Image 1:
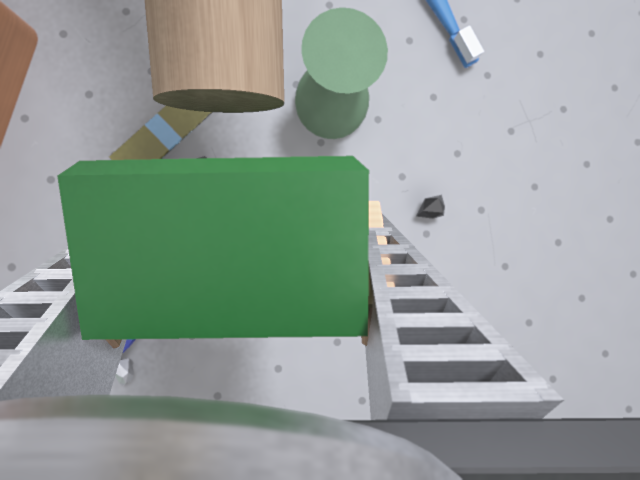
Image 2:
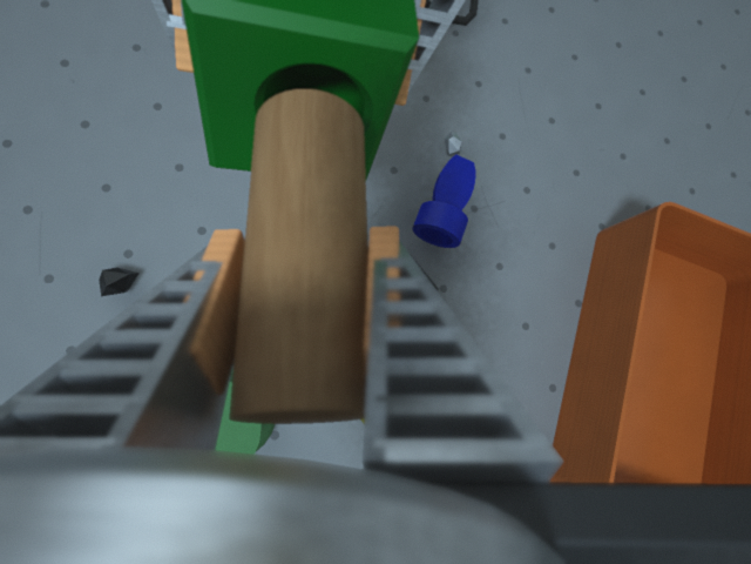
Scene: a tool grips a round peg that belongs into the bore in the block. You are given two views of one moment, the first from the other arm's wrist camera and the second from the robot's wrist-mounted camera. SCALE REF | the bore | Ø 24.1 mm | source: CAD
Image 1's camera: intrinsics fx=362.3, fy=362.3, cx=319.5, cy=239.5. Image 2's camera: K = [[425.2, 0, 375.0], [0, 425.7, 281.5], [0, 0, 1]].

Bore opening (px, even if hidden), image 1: (225, 161)
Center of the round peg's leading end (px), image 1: (221, 102)
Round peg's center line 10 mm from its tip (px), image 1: (218, 44)
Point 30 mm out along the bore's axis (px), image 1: (214, 0)
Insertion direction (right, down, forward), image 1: [0.02, 0.98, 0.19]
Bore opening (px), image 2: (314, 113)
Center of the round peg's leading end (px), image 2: (310, 131)
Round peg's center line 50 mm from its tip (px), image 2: (305, 358)
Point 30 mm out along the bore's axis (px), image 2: (314, 221)
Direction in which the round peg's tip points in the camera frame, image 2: [-0.04, -0.92, 0.38]
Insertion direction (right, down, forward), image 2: [-0.05, -0.92, 0.38]
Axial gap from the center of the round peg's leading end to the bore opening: 0.011 m
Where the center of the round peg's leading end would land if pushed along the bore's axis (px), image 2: (311, 95)
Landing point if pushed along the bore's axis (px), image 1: (225, 161)

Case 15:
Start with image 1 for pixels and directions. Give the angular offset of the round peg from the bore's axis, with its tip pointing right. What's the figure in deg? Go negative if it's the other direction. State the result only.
-1

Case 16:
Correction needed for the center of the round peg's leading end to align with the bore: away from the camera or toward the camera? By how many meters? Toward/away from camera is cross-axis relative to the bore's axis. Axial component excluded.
Away, 0.005 m

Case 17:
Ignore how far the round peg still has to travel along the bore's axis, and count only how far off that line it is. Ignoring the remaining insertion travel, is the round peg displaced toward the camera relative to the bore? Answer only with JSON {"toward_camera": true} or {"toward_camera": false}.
{"toward_camera": true}

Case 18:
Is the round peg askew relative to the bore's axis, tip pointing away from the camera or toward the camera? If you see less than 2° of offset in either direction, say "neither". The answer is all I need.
neither

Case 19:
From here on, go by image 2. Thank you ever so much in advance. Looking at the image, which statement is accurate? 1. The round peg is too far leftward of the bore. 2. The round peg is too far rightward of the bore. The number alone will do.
1

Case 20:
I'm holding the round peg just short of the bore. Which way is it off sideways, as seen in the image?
Left.
